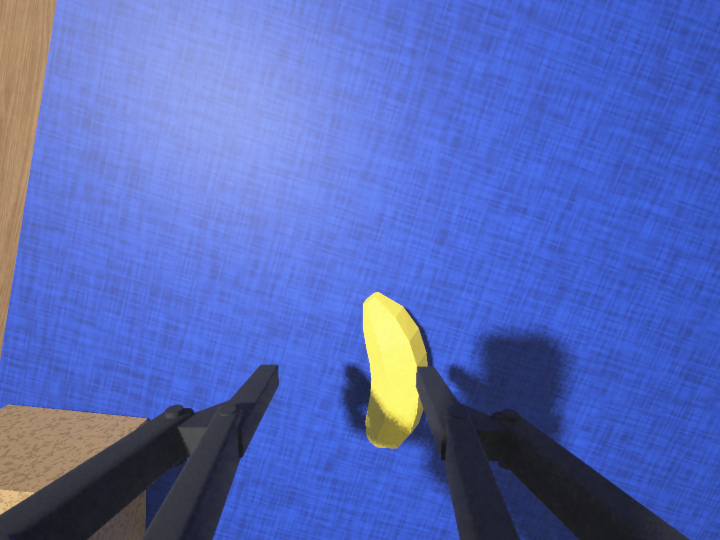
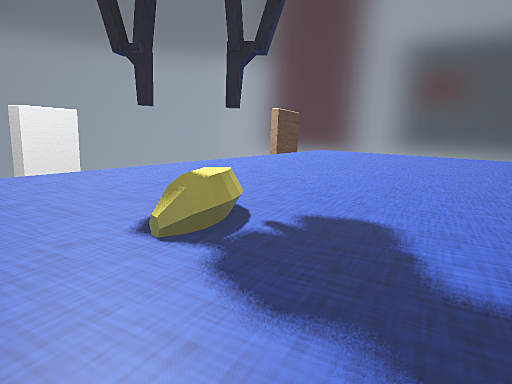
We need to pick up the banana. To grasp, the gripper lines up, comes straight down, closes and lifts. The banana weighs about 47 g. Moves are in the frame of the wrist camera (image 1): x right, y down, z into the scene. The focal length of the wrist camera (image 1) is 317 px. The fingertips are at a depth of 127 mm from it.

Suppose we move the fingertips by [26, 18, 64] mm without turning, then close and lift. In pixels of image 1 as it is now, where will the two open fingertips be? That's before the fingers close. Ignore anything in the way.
[349, 370] and [440, 371]

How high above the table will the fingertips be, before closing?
5 mm

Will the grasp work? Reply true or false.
true

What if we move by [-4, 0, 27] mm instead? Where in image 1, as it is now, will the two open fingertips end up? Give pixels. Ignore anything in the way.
[285, 356] and [398, 358]
